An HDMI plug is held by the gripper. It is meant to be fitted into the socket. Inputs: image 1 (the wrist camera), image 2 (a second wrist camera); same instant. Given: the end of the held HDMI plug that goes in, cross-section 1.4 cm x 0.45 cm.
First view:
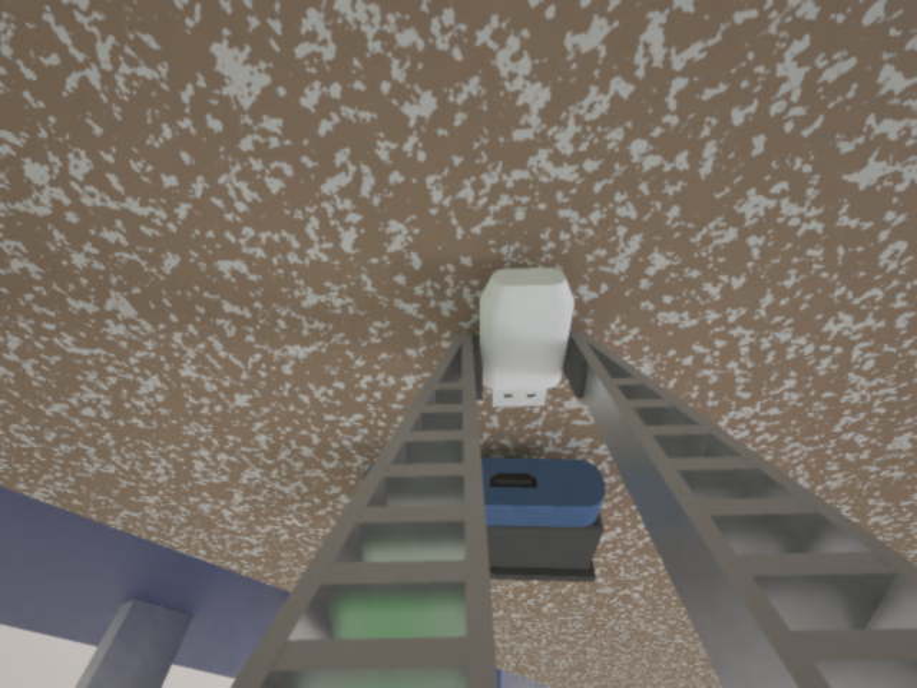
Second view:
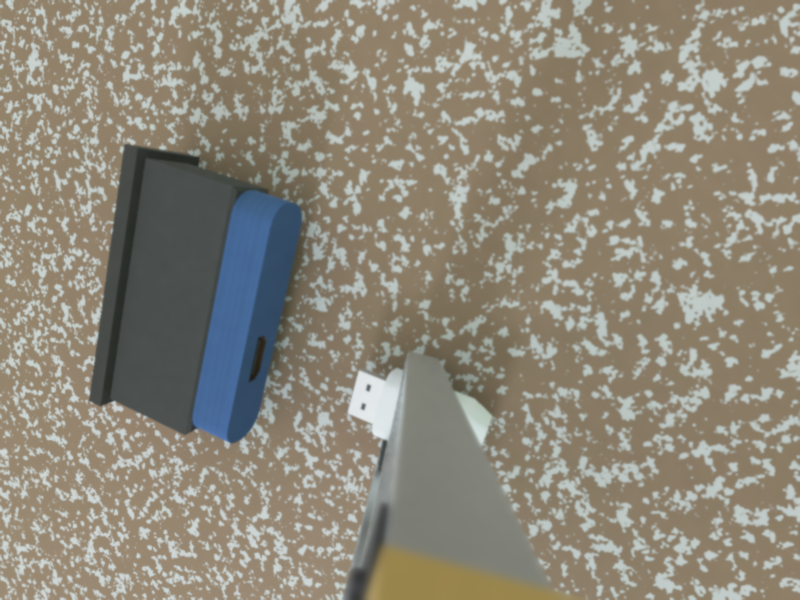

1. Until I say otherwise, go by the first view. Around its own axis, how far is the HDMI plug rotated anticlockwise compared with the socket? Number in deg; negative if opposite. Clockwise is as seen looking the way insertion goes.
3

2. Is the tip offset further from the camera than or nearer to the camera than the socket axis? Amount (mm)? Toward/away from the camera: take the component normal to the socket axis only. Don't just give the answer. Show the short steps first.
The first view: tip at (517, 400), socket at (513, 480)
The second view: tip at (355, 389), socket at (258, 358)
Let g be the gap along the axis, d the offset away from the first view's camera, and s the offset to the right in the first view
s ≈ -0.7 mm
In the first view it looks 20.9 mm out along the axis: 0.52 g + 0.85 d = 20.9
In the second view it looks 29.0 mm out along the axis: 0.89 g + 0.43 d + 0.15 s = 29.0
Solving: g = 29.6 mm, d = 6.5 mm
=> 6.5 mm further
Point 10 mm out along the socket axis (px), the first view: (514, 461)
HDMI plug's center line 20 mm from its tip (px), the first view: (522, 344)
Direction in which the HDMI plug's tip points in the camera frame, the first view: [0.03, 0.76, 0.64]
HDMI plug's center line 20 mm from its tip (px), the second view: (418, 415)
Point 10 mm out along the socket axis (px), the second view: (287, 370)
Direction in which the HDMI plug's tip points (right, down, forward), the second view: [-0.91, -0.33, 0.24]
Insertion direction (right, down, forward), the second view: [-0.91, -0.32, 0.26]
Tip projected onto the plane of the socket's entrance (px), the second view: (270, 353)
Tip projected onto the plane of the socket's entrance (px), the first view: (512, 462)

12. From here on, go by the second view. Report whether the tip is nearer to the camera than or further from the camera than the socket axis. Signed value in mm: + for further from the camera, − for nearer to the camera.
5.9
